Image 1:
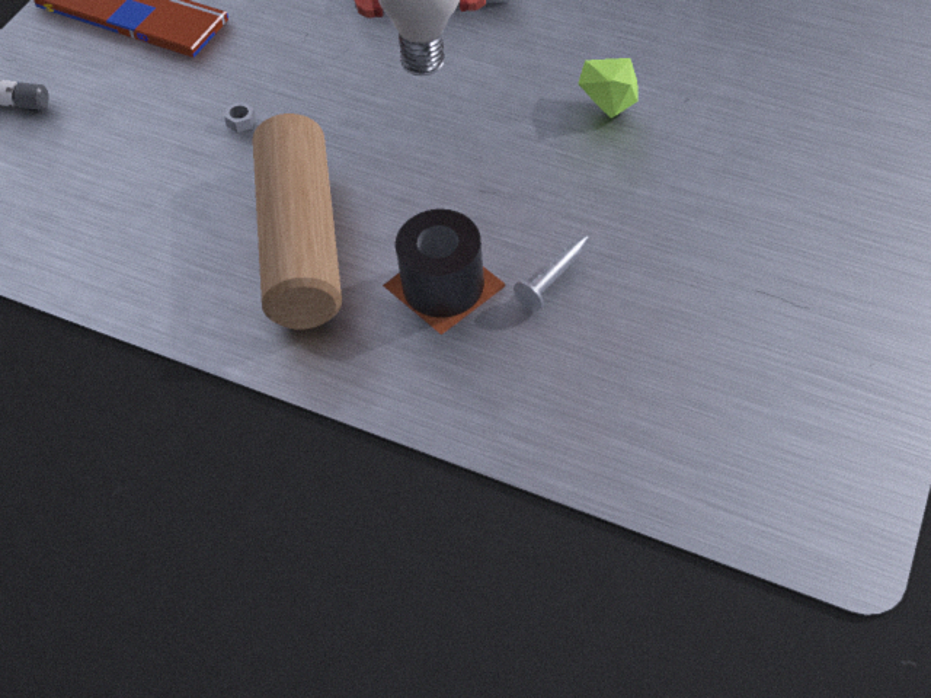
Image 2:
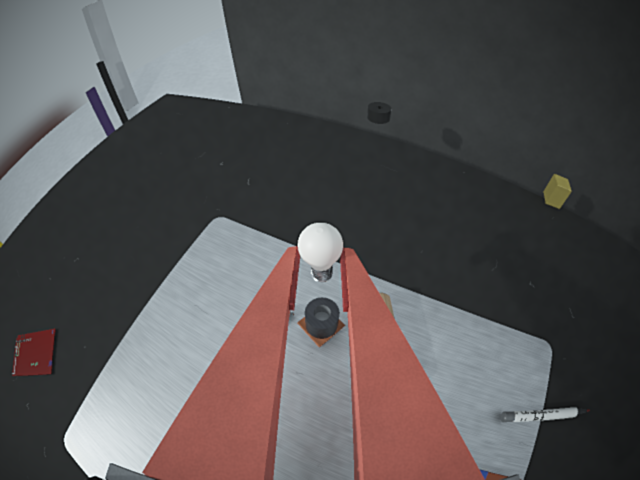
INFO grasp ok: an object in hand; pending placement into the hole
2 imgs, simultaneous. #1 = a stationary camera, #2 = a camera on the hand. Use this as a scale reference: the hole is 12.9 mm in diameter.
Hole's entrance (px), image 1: (437, 241)
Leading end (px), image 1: (422, 61)
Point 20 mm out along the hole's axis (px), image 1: (432, 199)
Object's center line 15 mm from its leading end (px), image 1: (420, 17)
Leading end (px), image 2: (322, 273)
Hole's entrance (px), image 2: (322, 312)
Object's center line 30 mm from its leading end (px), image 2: (320, 239)
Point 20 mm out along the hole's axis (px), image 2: (322, 300)
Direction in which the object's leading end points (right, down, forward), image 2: [0.04, 0.63, 0.77]
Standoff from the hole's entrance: 67.1 mm
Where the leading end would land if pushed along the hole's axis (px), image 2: (320, 321)
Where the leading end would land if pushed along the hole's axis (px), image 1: (441, 222)
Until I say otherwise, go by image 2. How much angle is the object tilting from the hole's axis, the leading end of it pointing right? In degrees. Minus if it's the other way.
3
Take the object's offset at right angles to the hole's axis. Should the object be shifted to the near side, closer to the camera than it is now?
No
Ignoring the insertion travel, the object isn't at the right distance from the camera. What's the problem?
It's too close to the camera.
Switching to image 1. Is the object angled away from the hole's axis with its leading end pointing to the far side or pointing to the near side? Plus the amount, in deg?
0°
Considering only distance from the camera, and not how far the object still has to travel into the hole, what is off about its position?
It is too far from the camera
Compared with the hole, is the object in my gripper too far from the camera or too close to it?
It's too far from the camera.
